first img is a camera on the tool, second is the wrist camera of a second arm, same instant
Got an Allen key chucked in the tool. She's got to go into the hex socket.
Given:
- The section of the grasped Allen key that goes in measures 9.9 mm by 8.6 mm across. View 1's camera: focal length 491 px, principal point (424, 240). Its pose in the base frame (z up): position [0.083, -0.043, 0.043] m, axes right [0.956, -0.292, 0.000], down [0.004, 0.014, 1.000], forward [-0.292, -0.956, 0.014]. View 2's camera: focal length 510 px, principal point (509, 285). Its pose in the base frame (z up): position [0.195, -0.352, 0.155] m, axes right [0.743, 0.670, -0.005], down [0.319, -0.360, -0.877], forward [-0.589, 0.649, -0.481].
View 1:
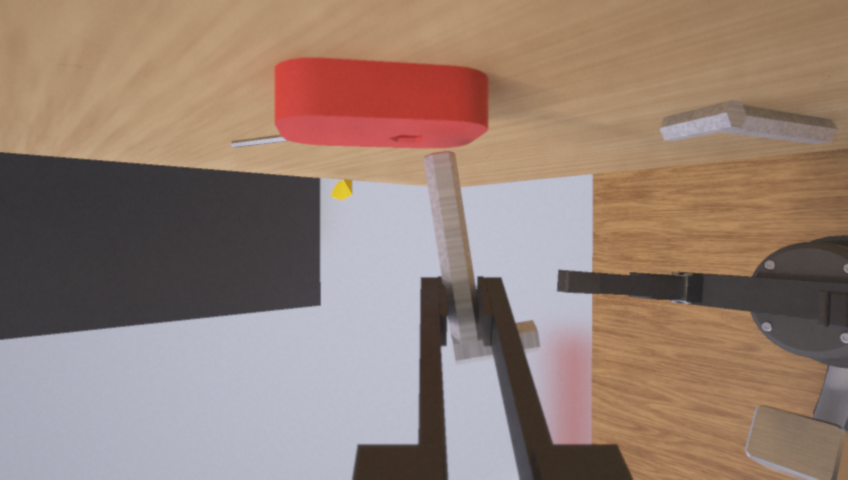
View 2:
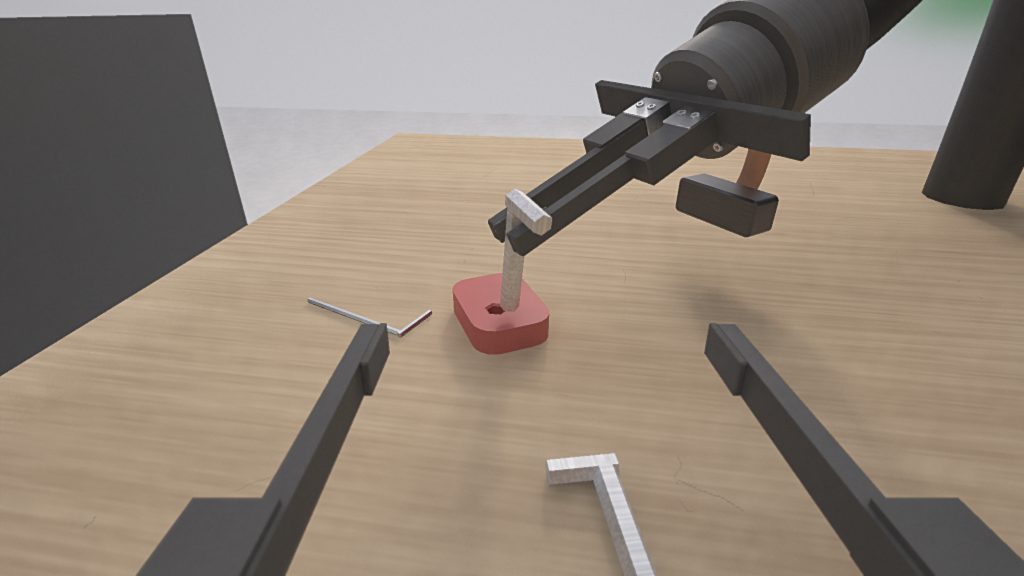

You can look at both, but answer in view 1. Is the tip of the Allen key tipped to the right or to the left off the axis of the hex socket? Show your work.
Tip at (439, 153)
50 mm back along its center line: (464, 316)
If it were straight, that would be at (438, 318)
The difference has a component of 25.3 px to the right
At about 3.29 px/mm, that's 25.3 / 3.29 = 7.7 mm
Its back end leans asin(7.7 / 50) = 9° that way, so its tip points to the left
So: left

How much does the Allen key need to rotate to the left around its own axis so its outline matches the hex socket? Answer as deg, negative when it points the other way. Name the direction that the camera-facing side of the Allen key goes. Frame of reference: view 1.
-7

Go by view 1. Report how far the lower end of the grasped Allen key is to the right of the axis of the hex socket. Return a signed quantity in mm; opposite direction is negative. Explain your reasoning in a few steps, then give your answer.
Tip at (439, 153), hex socket at (409, 138)
Gap along the axis ≈ 5.0 mm
Pushed straight in, it lands at (439, 137)
Its miss has a component of 29.8 px to the right
Scale that way ≈ 3.28 px/mm
Offset = 29.8 / 3.28 = 9.1 mm
So: 9.1

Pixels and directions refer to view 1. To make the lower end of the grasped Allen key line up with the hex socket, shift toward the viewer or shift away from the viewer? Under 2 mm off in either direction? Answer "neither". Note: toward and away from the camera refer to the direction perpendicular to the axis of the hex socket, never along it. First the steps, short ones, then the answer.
View 1: tip at (439, 153), hex socket at (409, 138)
View 2: tip at (509, 306), hex socket at (496, 308)
Let g be the gap along the axis, d the offset away from view 1's camera, and s the offset to the right in view 1
s ≈ 9.1 mm
In view 1 it looks 4.4 mm out along the axis: 0.98 g + 0.19 d - 0.01 s = 4.4
In view 2 it looks 6.8 mm across the axis (right is positive): -0.87 d + 0.49 s = 6.8
Solving: g = 5.1 mm, d = -2.7 mm
So: away
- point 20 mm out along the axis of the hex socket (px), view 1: (409, 204)
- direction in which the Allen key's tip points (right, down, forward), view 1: [-0.15, -0.99, -0.02]
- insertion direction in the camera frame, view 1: [0.00, -1.00, -0.01]
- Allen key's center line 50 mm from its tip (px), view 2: (517, 221)
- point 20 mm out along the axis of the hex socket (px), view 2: (495, 275)
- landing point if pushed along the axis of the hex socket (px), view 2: (509, 315)

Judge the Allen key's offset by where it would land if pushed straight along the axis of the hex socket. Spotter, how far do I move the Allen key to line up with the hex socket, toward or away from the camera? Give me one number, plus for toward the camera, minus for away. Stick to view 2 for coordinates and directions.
-6.5 mm

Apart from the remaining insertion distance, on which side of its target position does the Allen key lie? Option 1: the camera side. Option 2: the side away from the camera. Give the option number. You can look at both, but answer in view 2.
1

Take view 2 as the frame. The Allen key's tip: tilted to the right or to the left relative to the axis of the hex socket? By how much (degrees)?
left, 4°

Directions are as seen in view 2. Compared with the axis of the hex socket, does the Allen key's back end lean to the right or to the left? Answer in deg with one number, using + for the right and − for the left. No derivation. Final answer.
4

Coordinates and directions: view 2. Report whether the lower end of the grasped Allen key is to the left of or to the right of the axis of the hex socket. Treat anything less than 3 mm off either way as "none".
right

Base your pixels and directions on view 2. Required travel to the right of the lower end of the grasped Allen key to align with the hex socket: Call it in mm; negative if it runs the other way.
-6.9
